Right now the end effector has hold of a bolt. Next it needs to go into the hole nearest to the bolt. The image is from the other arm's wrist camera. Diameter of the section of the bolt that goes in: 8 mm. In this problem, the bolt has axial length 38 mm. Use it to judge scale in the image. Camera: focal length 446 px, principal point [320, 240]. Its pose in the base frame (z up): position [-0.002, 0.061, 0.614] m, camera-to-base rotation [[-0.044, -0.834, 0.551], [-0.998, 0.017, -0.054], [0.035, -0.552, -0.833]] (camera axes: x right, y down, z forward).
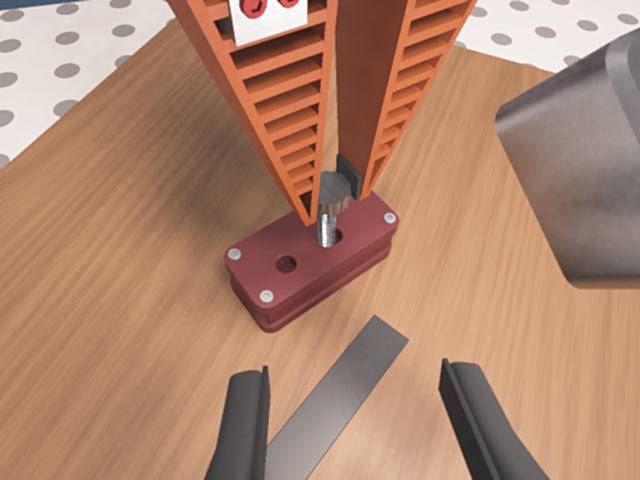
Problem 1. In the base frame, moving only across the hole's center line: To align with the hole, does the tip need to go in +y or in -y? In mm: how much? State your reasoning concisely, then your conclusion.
Move right ≈ 2.6 mm, along [-0.13, -0.99, 0.00]
Move away from the camera ≈ 4.1 mm, along [0.99, -0.13, 0.00]
y: 2.6 × -0.99 + 4.1 × -0.13 = -3.1 mm
=> 3.1 mm -y
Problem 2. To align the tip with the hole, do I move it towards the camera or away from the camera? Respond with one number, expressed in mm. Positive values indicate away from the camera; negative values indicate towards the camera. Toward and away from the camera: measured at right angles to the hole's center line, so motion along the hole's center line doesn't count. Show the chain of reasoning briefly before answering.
Tip at [326, 241], hole at [332, 234]
Gap along the axis ≈ 0.3 mm
Pushed straight in, it lands at [326, 241]
Its miss has a component of 7.1 px towards the camera
Scale that way ≈ 1.71 px/mm
Offset = 7.1 / 1.71 = 4.2 mm
=> 4.2
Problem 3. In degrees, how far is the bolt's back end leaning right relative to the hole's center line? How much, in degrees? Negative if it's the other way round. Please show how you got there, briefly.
Tip at [326, 241]
30 mm back along its center line: [327, 200]
If it were straight, that would be at [329, 202]
The difference has a component of 2.4 px left
At about 2.35 px/mm, that's 2.4 / 2.35 = 1.0 mm
Its back end leans asin(1.0 / 30) = 2° that way, so its tip points right
=> -2
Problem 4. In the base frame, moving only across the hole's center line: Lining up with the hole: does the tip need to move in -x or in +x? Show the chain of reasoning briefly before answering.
Move right ≈ 2.6 mm, along [-0.13, -0.99, 0.00]
Move away from the camera ≈ 4.1 mm, along [0.99, -0.13, 0.00]
x: 2.6 × -0.13 + 4.1 × 0.99 = 3.7 mm
=> +x
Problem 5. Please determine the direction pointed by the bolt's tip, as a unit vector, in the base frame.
[-0.04, -0.03, -1.00]
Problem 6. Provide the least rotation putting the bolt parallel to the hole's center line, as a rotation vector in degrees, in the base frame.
[2, -2, 0]
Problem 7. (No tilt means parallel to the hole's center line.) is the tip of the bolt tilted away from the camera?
no
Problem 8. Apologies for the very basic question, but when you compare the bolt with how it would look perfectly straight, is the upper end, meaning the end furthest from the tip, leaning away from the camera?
Yes
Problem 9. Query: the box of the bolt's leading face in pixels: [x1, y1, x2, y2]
[318, 234, 334, 247]
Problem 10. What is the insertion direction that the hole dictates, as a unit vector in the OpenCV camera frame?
[-0.04, 0.55, 0.83]
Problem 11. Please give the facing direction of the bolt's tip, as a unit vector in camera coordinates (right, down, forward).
[0.00, 0.58, 0.81]
